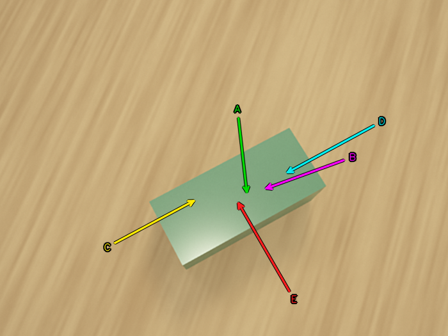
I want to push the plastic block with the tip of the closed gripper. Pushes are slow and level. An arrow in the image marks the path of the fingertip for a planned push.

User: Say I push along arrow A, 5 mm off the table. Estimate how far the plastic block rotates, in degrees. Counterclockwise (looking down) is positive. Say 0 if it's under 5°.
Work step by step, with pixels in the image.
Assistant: The push goes from (238, 118) to (246, 191).
In the image, it goes mostly down.
The center of mass is at (236, 201). Projected to the push's height, it's at (234, 205).
The push's line passes right of the center of mass.
Pushing down, right of the center of mass, turns it clockwise.
Answer: -21
